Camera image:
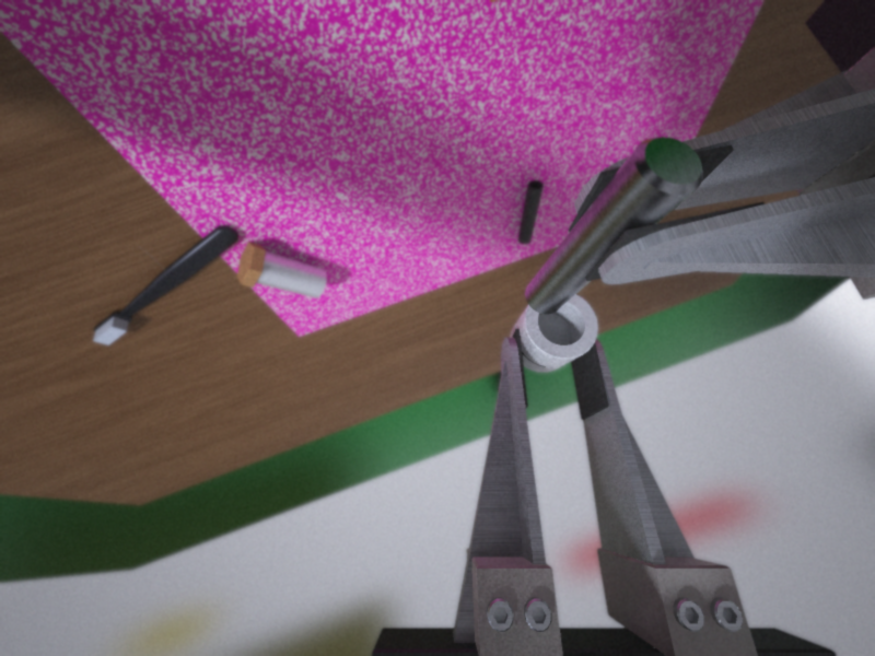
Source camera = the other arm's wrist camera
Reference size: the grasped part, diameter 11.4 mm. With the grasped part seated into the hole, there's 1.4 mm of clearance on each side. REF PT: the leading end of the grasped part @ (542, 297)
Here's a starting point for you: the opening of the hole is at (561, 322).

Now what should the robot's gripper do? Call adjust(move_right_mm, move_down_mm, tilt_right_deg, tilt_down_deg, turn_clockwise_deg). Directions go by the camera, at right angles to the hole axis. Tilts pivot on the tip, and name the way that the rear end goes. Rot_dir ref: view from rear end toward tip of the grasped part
adjust(6.0, 6.8, -6, 2, 0)
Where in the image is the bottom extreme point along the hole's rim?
(564, 345)
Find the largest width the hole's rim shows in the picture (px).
49
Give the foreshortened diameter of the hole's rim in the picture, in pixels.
43
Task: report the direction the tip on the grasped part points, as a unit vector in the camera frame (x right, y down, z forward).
[-0.10, 0.32, 0.94]
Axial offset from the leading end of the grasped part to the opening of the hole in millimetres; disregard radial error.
3.3 mm
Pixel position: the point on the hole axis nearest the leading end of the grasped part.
(565, 319)
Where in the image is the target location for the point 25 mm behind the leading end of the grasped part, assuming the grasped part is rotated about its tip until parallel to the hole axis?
(573, 256)
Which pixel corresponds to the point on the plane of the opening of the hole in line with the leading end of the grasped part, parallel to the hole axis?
(539, 301)
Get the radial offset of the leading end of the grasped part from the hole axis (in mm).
9.1
